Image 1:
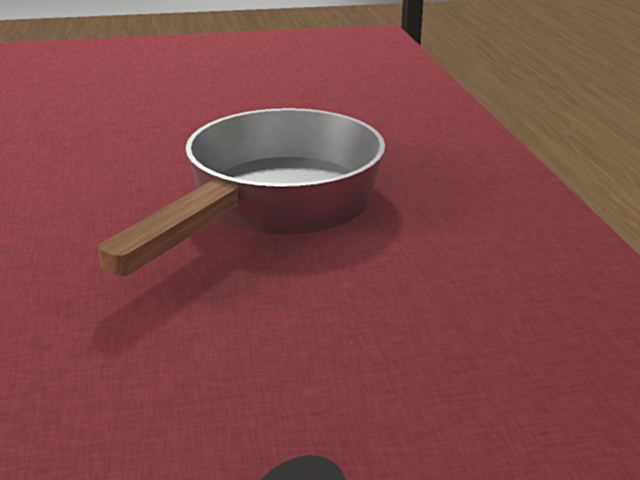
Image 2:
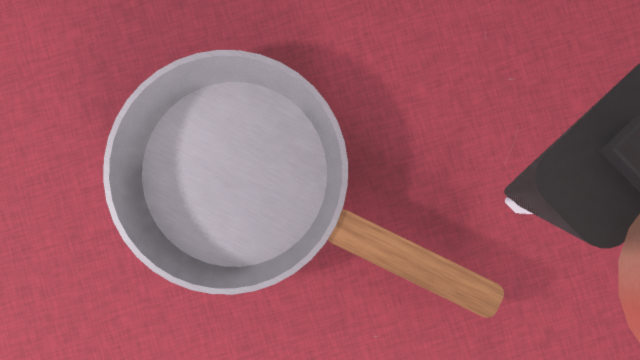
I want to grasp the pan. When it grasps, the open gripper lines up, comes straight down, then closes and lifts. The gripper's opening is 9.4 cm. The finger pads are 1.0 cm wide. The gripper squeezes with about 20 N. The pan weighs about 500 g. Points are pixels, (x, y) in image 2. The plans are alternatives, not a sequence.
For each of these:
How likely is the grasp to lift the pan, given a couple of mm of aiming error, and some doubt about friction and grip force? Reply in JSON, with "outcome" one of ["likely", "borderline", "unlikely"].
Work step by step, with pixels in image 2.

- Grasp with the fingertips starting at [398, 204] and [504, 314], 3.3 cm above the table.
Way in: clear.
The fingers overlap it by 0.5 cm from their tips.
They meet a corner or a slope.
That's too steep for friction to hold.
Answer: {"outcome": "unlikely"}

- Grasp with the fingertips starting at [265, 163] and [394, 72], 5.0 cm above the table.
Way in: clear.
Between the pads: nothing. They close 0.8 cm short of it.
Answer: {"outcome": "unlikely"}
